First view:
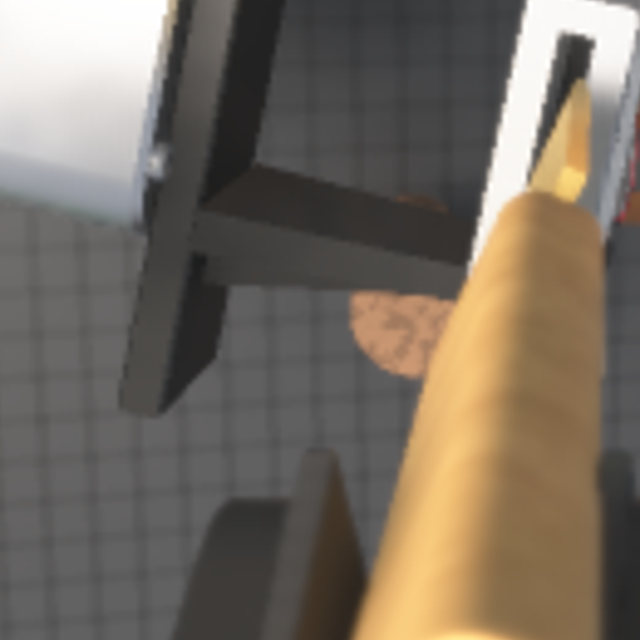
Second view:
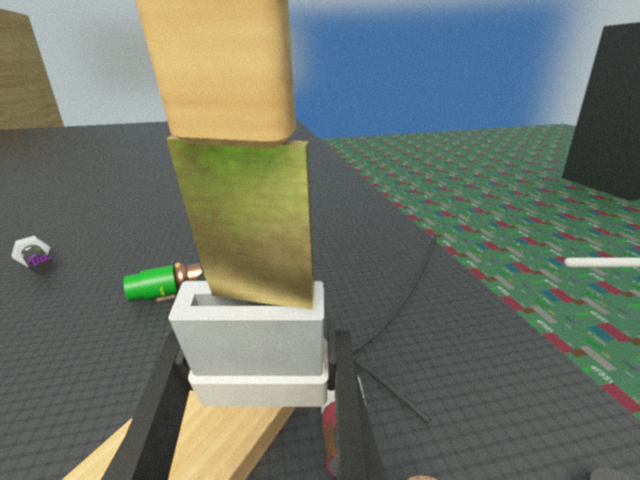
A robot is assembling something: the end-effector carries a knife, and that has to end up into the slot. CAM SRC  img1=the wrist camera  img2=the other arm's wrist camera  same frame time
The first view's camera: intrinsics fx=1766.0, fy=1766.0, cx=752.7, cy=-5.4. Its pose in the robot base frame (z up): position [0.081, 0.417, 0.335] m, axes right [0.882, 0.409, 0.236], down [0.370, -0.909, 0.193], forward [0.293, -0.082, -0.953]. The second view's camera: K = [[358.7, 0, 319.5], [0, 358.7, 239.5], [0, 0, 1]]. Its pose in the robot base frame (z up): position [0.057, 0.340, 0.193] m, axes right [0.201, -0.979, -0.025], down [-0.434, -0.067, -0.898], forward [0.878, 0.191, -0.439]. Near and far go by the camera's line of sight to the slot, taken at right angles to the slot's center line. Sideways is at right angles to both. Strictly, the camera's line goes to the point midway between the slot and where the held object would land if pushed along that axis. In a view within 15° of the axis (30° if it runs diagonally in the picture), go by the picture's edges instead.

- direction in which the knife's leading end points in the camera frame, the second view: [0.02, 0.82, 0.58]
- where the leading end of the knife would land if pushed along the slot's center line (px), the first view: x=536, y=180
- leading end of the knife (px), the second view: x=262, y=301
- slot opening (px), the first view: x=551, y=154
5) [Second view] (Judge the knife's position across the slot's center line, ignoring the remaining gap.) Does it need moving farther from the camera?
Yes.
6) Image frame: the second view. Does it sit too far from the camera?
No.
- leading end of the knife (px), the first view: x=535, y=182
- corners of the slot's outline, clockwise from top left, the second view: x=194, y=293, x=307, y=293, x=306, y=306, x=189, y=306
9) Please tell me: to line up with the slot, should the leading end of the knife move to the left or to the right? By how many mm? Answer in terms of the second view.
left, 3.0 mm
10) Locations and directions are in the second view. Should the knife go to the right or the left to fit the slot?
It should go to the left.
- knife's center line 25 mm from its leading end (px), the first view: x=524, y=247
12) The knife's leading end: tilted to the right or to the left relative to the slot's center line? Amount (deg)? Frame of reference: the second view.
right, 0.1°
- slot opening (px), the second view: x=249, y=299
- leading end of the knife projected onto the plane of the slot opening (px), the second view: x=262, y=303
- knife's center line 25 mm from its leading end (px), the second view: x=248, y=215
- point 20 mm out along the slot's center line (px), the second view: x=238, y=239
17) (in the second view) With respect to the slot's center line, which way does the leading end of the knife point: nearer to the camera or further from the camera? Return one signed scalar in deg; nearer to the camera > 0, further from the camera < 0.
+4.8
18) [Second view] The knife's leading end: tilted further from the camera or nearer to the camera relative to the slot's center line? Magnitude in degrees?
nearer, 4.8°
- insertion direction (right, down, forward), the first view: [0.00, -0.17, 0.99]
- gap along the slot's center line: 0.7 mm
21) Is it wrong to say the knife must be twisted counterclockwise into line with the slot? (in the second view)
No
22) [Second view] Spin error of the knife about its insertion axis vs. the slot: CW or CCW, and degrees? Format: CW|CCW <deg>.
CW 11.6
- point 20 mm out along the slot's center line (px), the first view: x=528, y=204
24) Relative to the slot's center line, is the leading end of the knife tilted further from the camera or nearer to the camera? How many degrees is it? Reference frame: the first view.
further, 2.3°
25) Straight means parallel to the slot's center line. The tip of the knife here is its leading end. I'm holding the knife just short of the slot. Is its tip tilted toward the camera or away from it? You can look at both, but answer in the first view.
Away from the camera.
